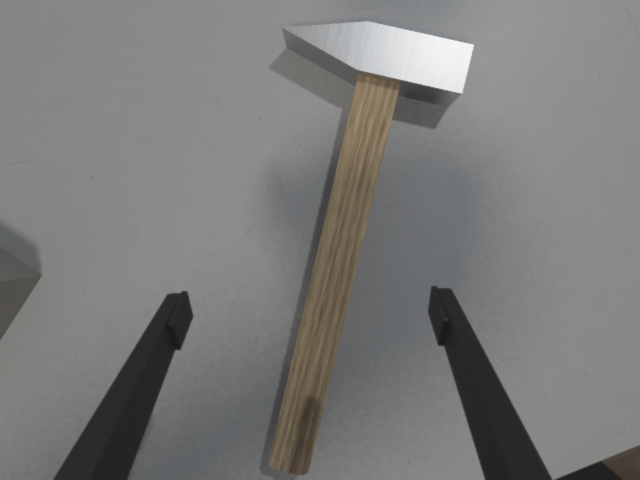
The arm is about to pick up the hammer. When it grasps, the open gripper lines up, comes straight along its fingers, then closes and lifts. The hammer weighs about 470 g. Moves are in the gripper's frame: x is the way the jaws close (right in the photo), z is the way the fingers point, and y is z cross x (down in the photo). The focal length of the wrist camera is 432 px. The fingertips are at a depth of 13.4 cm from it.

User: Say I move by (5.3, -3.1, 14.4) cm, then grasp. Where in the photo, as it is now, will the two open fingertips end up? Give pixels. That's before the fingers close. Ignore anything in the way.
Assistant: (343, 89) and (477, 85)

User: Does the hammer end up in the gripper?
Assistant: Yes.
